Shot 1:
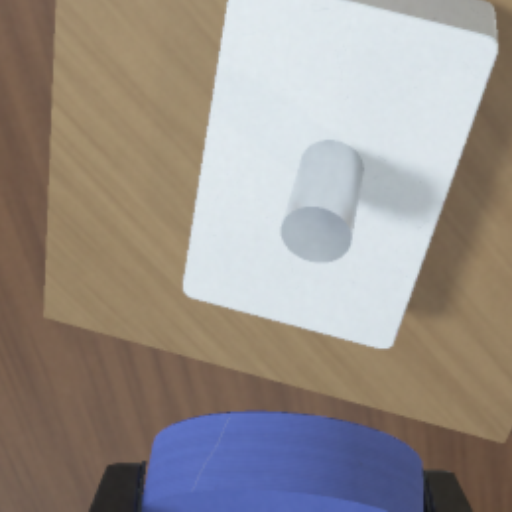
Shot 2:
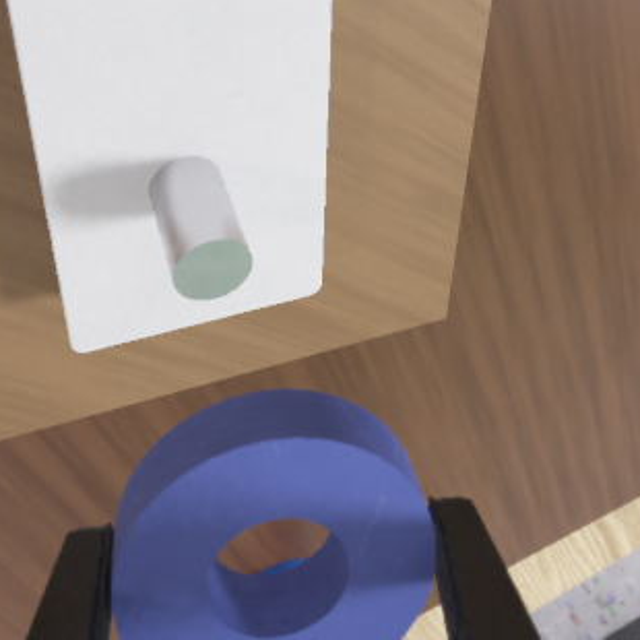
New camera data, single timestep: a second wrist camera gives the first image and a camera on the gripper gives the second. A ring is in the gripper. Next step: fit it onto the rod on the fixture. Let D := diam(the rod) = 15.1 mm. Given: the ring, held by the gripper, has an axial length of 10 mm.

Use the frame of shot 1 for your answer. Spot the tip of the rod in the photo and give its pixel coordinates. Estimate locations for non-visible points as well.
(316,235)

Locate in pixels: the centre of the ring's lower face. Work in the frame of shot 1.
(287,458)

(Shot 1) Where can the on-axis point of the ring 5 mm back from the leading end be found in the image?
(284,494)

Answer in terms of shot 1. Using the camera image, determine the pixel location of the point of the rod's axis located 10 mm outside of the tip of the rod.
(308,269)

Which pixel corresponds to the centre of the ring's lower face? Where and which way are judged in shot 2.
(269,519)

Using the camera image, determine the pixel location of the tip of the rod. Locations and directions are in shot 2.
(213,270)

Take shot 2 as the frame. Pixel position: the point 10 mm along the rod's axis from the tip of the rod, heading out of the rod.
(226,312)

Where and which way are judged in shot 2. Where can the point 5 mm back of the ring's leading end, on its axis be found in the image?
(274,549)

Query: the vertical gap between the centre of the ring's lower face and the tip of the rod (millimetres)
48.0 mm

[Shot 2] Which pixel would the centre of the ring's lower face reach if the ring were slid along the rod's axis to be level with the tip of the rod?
(193,267)

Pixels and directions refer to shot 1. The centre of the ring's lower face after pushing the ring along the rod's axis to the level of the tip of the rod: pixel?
(330,246)

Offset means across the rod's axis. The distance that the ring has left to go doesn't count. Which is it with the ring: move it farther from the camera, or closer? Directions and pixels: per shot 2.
Move it farther from the camera, 2.5 mm.

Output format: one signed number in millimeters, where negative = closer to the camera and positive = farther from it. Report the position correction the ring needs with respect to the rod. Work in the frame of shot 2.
2.5

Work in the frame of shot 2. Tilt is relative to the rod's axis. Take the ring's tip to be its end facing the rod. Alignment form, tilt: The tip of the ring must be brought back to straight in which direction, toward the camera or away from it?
The tip must be brought back 18° toward the camera.

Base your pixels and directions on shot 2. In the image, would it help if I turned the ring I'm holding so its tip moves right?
No

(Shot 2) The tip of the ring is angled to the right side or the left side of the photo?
It is angled to the right side.
